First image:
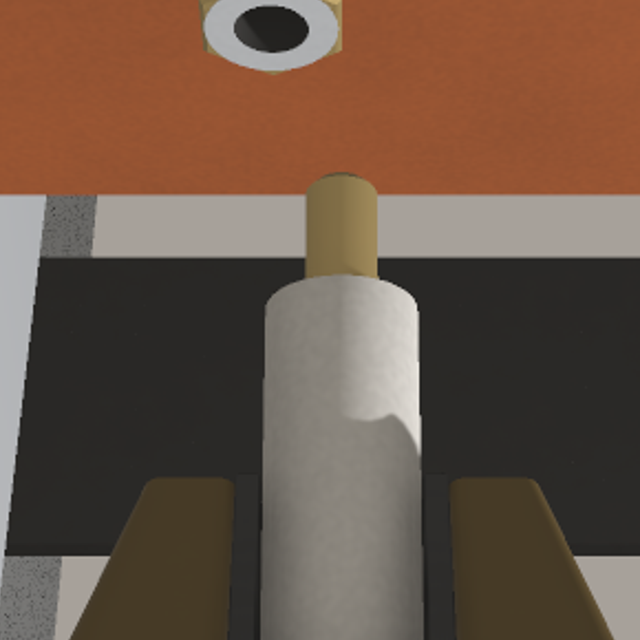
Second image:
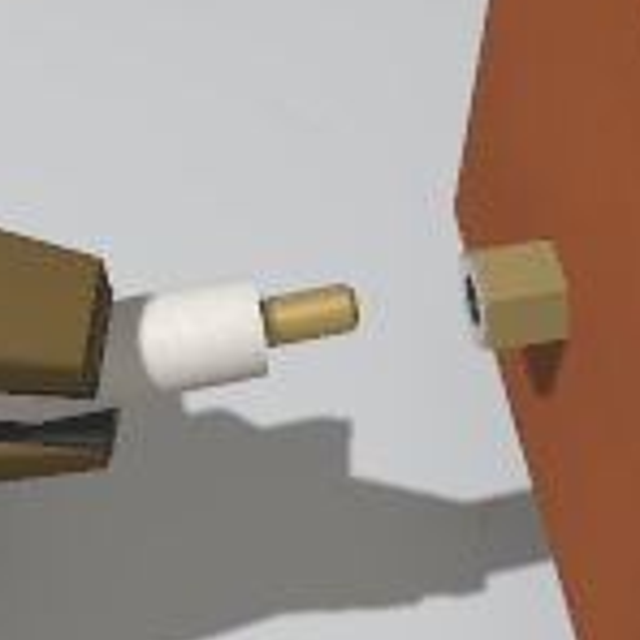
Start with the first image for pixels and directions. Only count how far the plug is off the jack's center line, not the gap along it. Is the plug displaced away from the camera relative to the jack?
Yes
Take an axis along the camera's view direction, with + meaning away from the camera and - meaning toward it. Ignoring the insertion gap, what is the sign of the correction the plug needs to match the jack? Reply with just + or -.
-
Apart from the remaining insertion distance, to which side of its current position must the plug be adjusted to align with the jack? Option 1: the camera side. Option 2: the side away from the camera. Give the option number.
1
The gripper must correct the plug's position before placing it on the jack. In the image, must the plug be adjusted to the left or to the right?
To the left
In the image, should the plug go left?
Yes
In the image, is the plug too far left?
No
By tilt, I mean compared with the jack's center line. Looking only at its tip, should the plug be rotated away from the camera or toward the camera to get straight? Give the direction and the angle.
Away from the camera, 1.9°
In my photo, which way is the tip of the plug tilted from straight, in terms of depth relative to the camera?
Toward the camera
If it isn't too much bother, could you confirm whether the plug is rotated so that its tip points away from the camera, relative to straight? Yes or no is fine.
No
